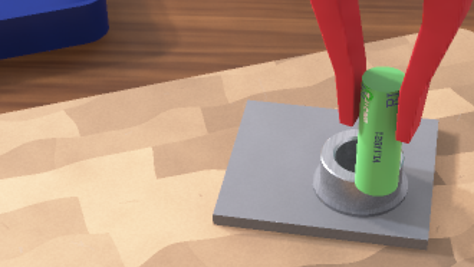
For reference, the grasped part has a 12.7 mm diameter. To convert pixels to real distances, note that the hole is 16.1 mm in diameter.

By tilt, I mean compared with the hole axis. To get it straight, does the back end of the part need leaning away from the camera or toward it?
Toward the camera

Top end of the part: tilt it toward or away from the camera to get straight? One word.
toward

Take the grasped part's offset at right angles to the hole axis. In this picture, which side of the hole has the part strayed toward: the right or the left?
It has strayed toward the right.

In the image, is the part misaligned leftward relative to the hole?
No

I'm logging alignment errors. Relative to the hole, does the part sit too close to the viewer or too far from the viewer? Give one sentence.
It sits too close to the viewer.

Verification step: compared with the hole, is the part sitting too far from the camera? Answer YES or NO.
NO

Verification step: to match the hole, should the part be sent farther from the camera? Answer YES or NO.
YES
